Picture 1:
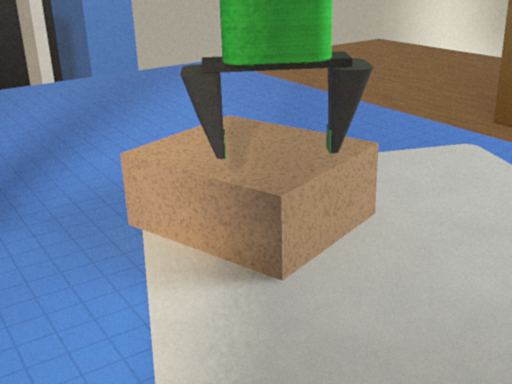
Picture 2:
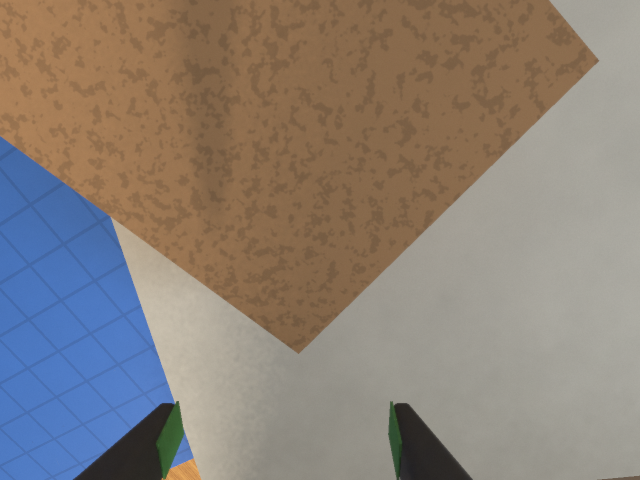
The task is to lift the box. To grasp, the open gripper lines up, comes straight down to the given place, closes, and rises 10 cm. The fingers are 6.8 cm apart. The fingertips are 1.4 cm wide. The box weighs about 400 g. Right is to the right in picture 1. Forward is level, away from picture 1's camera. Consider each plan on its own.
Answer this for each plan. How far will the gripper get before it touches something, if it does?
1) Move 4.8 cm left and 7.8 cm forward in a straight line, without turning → All the way
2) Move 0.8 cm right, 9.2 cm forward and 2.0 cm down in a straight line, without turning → All the way
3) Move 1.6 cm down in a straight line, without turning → All the way
